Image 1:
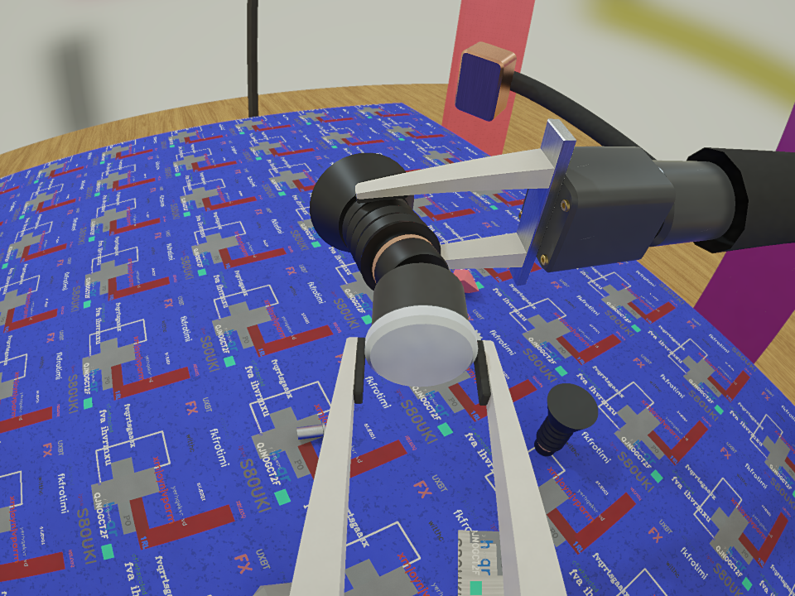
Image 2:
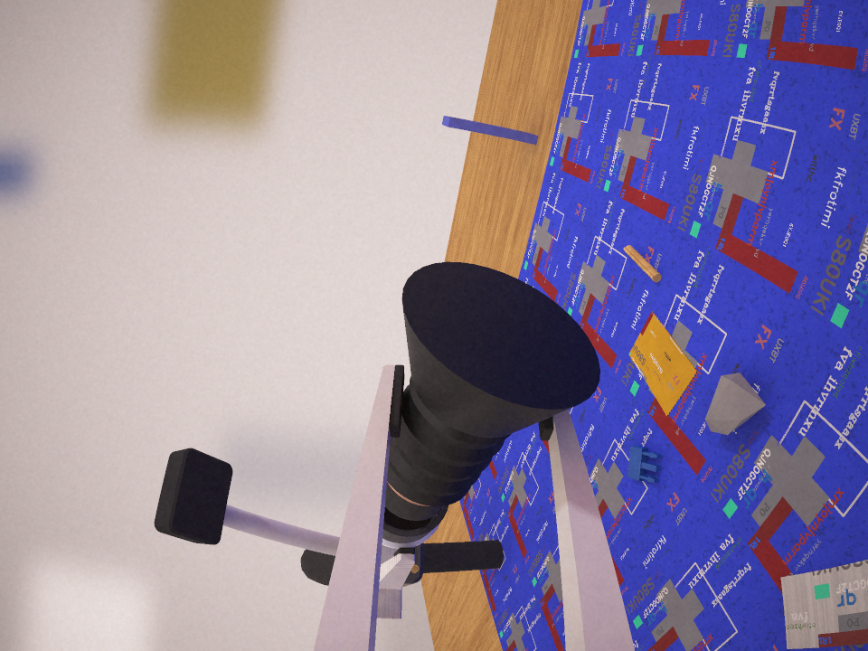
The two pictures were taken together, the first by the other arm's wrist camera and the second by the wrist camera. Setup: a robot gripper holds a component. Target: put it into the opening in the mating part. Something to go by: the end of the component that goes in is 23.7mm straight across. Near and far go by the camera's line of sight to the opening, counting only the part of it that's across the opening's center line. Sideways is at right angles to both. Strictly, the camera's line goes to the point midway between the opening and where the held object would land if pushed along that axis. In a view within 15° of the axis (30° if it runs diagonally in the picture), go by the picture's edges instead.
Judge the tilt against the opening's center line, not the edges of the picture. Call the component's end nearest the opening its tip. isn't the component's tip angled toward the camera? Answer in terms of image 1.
yes
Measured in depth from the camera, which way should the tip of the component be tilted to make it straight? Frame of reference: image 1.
Away from the camera
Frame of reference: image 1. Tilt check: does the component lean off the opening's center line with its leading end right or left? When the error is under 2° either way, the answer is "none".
Right
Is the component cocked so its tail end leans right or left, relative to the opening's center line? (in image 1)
Left
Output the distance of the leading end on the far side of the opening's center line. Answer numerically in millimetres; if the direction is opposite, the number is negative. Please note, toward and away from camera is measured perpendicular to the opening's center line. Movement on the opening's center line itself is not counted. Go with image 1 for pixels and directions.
0.0
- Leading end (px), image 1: (418, 284)
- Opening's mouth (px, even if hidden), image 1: (419, 298)
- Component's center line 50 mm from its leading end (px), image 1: (375, 223)
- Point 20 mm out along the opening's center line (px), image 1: (417, 257)
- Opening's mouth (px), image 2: (407, 494)
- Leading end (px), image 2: (410, 490)
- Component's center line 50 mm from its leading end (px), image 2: (470, 388)
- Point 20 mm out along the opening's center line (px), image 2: (416, 480)
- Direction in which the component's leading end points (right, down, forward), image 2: [-0.34, 0.75, 0.57]
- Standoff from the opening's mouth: 6.3 mm
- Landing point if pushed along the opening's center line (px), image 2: (407, 494)
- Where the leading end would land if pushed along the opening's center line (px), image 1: (418, 298)
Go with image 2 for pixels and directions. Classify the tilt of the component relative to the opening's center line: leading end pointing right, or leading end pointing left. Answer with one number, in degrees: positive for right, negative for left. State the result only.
-1
